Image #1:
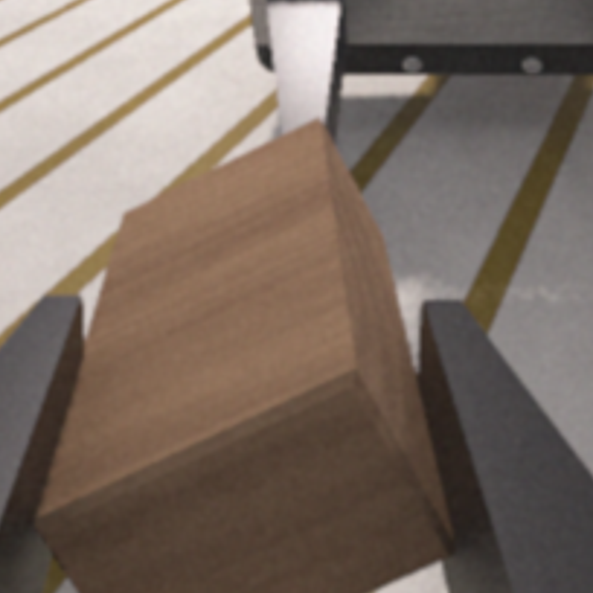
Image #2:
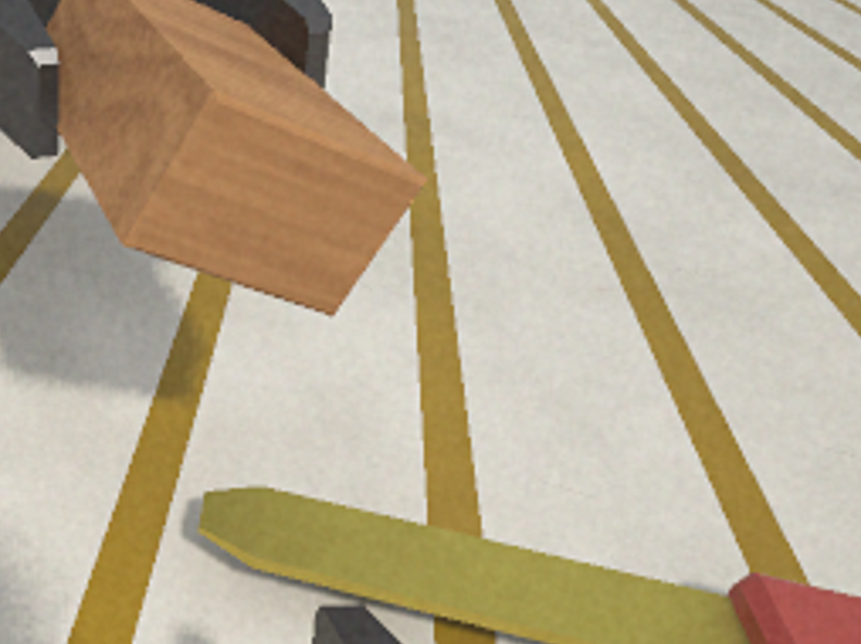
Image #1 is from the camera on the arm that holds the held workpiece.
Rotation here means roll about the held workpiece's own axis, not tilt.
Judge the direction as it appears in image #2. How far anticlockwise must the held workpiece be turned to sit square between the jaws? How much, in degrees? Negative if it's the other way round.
29
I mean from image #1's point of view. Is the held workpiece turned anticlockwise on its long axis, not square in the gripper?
Yes
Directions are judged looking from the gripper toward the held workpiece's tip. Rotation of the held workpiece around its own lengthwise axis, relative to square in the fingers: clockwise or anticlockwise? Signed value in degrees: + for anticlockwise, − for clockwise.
29
